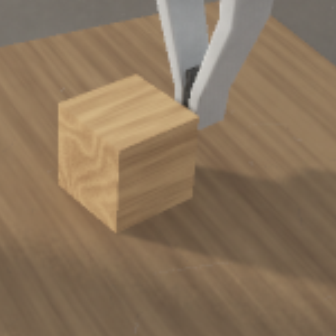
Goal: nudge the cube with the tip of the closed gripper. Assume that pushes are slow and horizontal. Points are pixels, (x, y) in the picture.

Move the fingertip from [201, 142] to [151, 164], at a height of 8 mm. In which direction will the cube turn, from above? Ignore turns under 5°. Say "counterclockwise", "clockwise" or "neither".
neither
